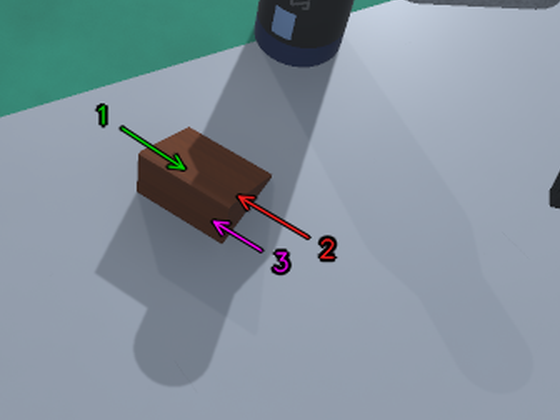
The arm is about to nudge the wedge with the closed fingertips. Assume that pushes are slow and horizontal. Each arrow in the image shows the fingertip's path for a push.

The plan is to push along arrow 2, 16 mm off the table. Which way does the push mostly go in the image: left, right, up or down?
left

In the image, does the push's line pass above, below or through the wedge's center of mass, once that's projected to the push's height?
Through it

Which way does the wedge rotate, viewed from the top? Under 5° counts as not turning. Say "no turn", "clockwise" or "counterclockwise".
no turn
